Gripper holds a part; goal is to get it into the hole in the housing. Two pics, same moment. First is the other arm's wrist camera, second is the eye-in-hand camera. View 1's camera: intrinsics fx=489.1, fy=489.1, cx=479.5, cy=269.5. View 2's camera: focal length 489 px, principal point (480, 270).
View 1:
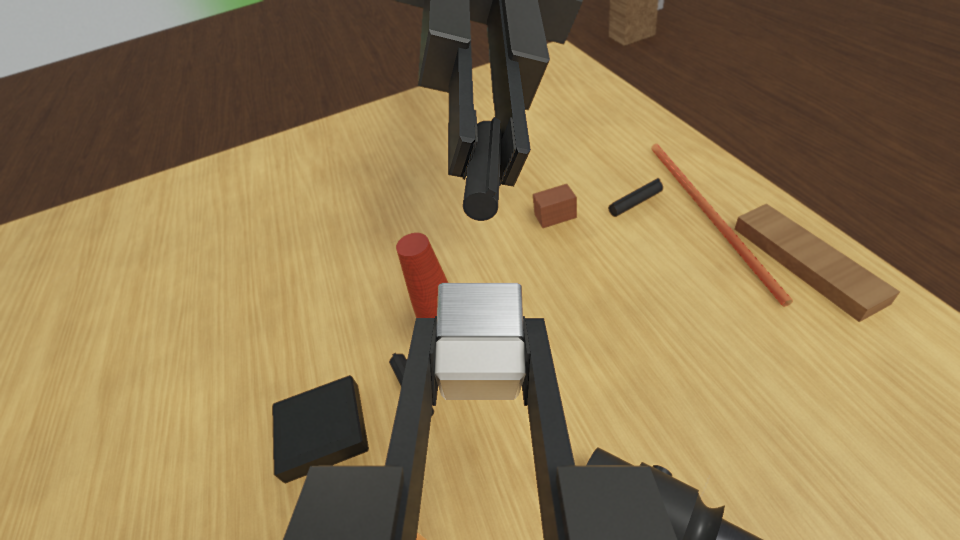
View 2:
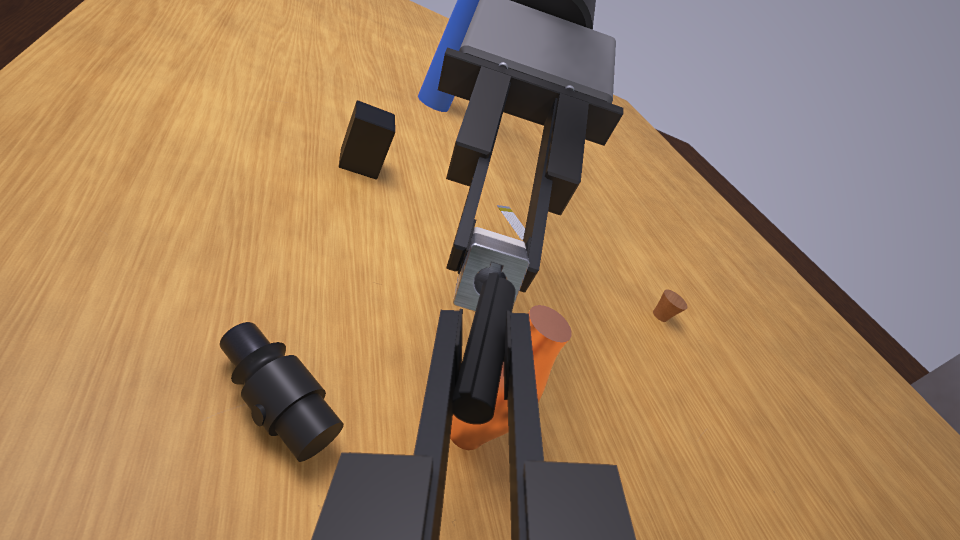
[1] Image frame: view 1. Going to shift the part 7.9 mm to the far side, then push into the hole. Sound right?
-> Not yet. Swing the part's back end 3.0 degrees left and 20.1 degrees to the near side, pivoting on its leading end. Turn it 29.8 degrees clockwise, as seen from its back end. Then make that move, and slide it straight in.
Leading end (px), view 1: (480, 207)
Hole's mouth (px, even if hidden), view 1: (479, 301)
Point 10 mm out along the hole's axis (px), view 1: (479, 268)
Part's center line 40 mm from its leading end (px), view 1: (486, 137)
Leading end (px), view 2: (498, 290)
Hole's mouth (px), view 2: (490, 283)
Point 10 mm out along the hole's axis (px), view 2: (490, 294)
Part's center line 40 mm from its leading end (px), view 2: (474, 401)
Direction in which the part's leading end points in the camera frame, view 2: [0.17, -0.60, 0.78]
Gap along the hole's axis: 25.1 mm
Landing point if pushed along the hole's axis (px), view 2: (497, 262)
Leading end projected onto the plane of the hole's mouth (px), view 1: (480, 289)
